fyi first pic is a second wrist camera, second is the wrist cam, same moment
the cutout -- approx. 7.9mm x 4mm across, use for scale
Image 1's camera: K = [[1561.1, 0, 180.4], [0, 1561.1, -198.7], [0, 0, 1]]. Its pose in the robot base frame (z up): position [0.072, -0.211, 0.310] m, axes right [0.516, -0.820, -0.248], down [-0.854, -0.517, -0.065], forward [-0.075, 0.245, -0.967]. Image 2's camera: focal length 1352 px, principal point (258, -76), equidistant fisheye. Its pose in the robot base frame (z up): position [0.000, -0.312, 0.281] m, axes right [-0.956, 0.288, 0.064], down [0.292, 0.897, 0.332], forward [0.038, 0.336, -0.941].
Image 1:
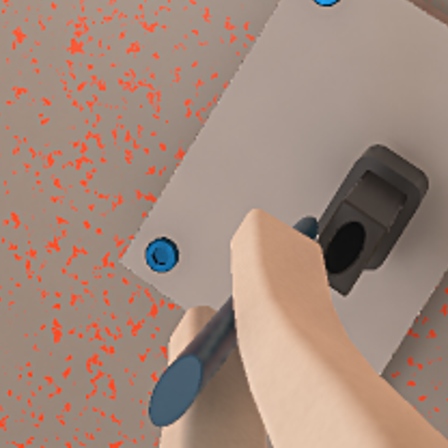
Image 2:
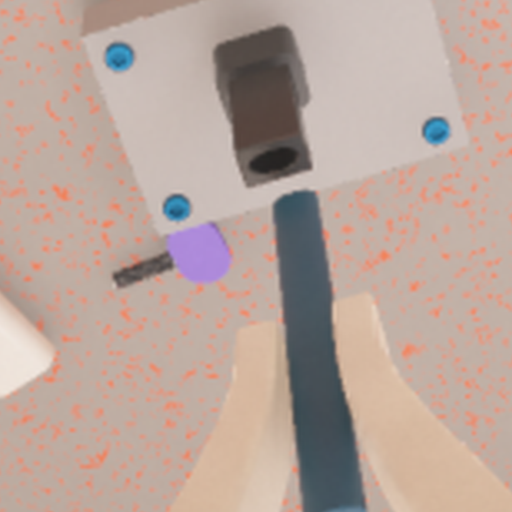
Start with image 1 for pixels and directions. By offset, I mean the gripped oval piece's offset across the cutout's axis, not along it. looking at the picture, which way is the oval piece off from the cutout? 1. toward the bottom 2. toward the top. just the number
2

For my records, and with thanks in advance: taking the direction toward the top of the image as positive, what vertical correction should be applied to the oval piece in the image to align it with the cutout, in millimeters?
-1.6 mm

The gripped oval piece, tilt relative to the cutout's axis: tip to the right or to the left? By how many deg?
Left, 1 degree

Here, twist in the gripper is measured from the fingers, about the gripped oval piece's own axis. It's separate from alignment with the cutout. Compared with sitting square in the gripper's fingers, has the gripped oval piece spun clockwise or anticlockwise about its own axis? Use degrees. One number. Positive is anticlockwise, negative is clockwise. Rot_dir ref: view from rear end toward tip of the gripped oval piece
0
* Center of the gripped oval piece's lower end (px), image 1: (299, 240)
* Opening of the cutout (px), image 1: (344, 248)
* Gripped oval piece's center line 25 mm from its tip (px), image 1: (266, 281)
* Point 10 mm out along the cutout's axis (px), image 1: (333, 264)
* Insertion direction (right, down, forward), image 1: [0.25, 0.07, 0.97]
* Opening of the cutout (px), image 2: (273, 161)
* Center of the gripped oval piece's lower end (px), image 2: (294, 200)
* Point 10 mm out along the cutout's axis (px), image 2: (278, 194)
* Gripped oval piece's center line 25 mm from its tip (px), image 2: (306, 293)
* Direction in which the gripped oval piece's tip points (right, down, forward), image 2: [-0.04, -0.33, 0.94]
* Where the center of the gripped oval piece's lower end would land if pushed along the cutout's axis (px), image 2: (292, 187)
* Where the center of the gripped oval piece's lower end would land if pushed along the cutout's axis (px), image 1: (305, 234)
